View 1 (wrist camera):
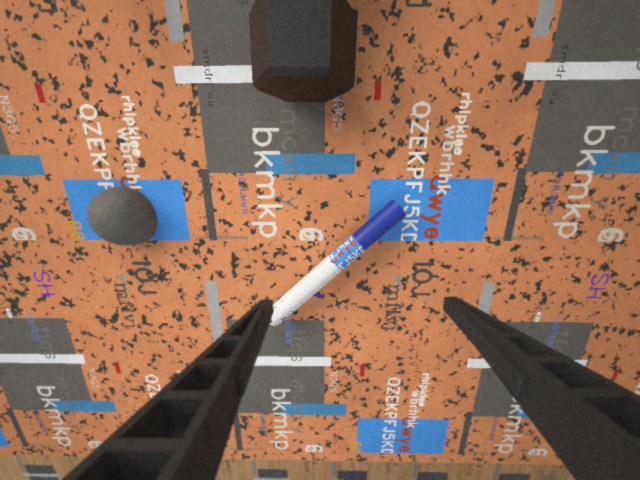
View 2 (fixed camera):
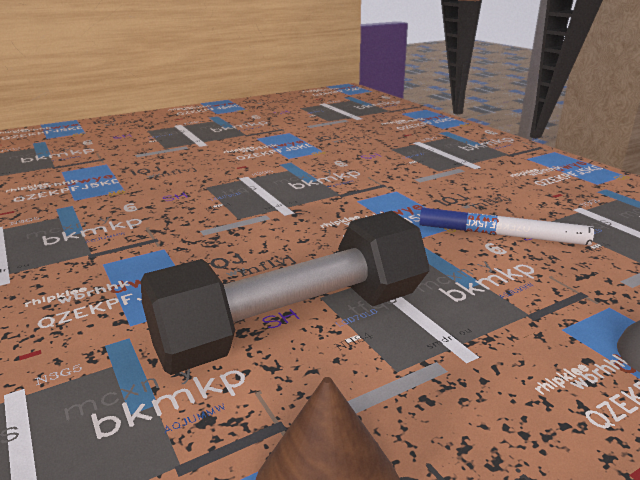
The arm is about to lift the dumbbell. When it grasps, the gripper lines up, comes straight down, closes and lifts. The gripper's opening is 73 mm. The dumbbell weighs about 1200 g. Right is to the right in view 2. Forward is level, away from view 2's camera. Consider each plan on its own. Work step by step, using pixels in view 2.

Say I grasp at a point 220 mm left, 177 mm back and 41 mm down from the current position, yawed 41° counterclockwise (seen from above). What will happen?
Open fingertips: (102, 287) and (223, 309)
Their height above the table: 55 mm
Way in: clear.
Between the pads: nothing. They close 3 mm short of it.
Answer: The fingers miss it, and close on air.

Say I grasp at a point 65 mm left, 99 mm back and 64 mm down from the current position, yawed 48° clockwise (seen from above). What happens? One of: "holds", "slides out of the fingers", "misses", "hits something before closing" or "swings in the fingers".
Open fingertips: (418, 288) and (430, 235)
Their height above the table: 33 mm
Way in: clear.
The fingers overlap it by 10 mm from their tips.
They meet a corner or a slope.
That's too steep for friction to hold.
Answer: slides out of the fingers
